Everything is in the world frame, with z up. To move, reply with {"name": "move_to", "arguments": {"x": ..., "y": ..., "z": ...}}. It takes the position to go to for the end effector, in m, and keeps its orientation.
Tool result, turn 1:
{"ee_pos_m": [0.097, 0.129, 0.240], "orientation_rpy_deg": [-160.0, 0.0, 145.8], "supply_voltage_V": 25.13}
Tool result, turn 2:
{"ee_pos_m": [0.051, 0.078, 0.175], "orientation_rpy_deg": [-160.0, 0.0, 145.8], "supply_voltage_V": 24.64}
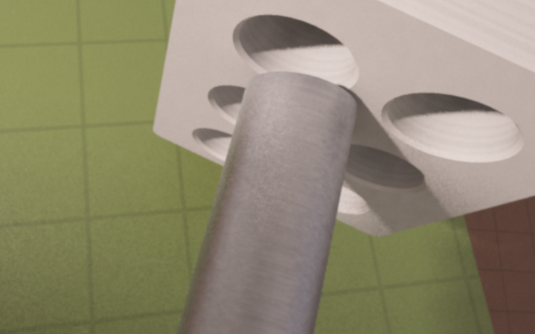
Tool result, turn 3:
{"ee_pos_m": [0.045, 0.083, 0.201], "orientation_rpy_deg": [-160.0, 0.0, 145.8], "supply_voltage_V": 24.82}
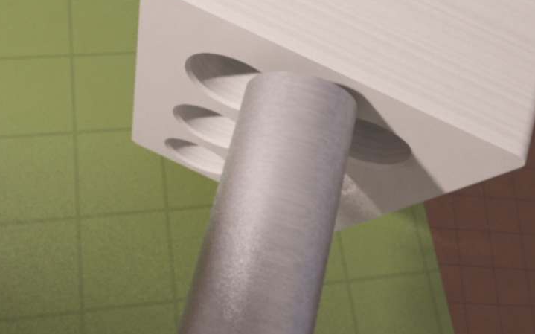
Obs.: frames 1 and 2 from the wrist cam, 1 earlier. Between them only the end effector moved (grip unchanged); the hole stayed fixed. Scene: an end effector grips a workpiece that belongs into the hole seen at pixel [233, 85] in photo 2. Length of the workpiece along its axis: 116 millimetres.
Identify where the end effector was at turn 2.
[0.051, 0.078, 0.175]
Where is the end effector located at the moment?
[0.045, 0.083, 0.201]
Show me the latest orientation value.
[-160.0, 0.0, 145.8]
